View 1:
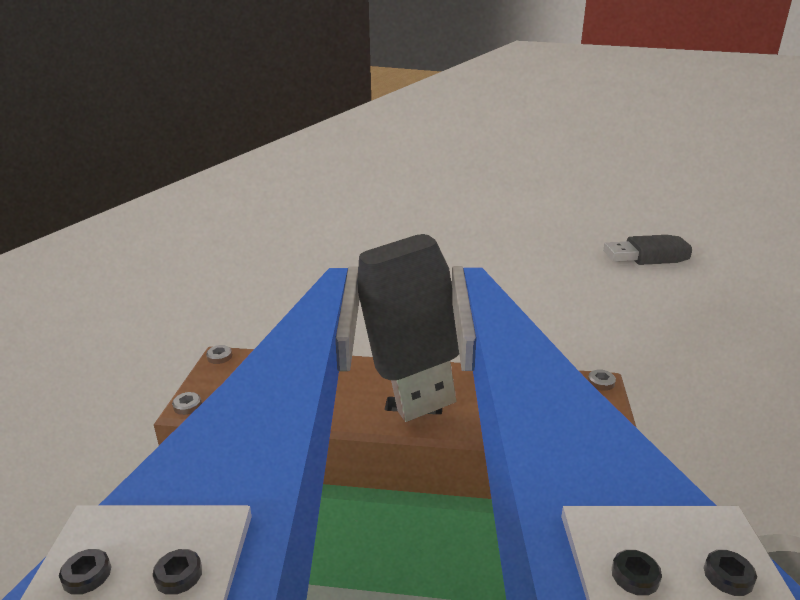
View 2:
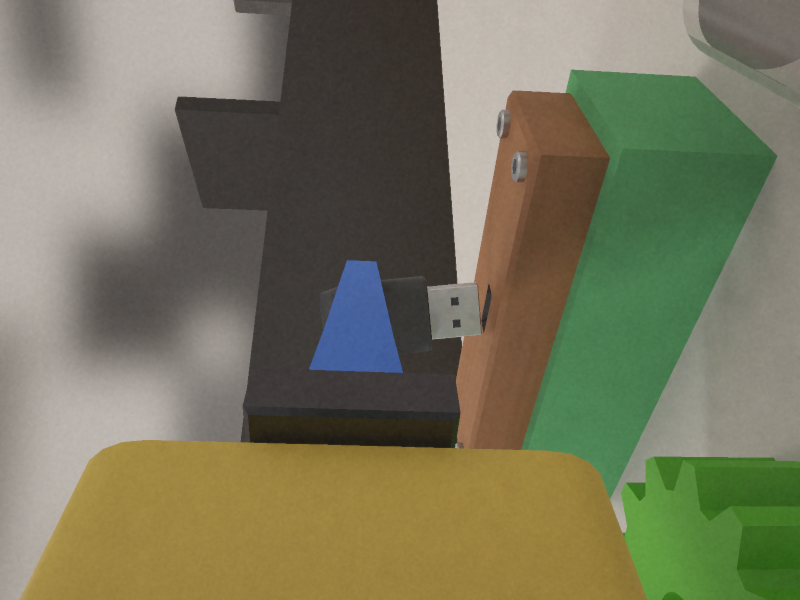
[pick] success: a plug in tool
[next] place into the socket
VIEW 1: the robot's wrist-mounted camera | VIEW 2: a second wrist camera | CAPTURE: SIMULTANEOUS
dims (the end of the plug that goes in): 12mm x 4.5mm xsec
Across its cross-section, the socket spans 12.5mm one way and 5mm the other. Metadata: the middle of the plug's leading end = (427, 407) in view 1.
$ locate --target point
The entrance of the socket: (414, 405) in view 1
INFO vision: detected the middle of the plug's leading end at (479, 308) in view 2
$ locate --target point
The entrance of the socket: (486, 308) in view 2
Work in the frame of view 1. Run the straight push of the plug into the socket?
Not yet. Tilt the plug's back end 9° to the right, pivoting on its tip. Twist it 29° clockwise, as seen from its back end. Shift the plug 2.9 mm to the left and 4.0 mm further from the camera. Then slide it straight in.
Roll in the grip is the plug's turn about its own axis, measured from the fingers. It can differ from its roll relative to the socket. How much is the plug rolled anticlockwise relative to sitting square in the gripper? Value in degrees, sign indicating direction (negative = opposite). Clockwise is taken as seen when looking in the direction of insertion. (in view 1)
22
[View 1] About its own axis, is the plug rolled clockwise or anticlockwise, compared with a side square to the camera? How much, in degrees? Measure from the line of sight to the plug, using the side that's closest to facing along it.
anticlockwise, 18°
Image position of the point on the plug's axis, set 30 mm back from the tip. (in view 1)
(403, 281)
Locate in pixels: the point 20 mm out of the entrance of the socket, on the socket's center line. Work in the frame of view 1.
(414, 327)
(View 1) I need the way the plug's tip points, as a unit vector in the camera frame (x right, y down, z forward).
[0.17, 0.87, 0.46]
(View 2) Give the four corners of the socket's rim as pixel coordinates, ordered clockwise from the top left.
(488, 282), (491, 295), (483, 334), (481, 321)
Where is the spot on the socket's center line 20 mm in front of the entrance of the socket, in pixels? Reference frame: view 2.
(404, 306)
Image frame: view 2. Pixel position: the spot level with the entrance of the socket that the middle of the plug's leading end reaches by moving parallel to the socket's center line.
(490, 308)
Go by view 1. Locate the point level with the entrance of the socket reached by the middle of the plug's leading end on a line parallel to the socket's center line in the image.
(427, 417)
